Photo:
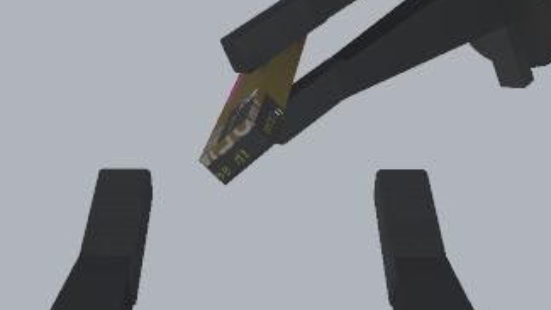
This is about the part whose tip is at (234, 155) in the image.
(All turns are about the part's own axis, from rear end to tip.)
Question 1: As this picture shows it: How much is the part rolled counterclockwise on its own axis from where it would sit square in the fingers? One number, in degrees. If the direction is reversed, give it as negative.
21

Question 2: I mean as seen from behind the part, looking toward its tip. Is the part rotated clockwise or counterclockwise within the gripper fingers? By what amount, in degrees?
clockwise, 21 deg

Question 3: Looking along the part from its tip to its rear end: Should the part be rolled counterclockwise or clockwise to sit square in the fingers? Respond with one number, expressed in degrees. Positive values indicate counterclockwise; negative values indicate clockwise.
-21
